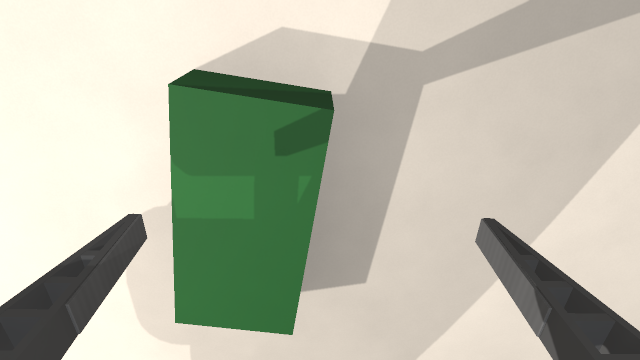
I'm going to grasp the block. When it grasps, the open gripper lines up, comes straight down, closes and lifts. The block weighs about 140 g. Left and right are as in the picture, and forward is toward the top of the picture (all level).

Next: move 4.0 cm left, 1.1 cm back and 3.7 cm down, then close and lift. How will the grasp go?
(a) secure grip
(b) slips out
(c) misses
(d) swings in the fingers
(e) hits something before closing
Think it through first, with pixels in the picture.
Open fingertips: (89, 195) and (335, 198)
Their height above the table: 1.7 cm
Way in: clear.
The fingers overlap it by 0.9 cm from their tips.
Width at the pads: 5.3 cm
Once gripped, the pads press on it head-on.
Weight: about 140 g
Center of mass: (248, 214), 1.1 cm horizontally from the middle of where it's gripped
The pads can hold that.
Answer: a
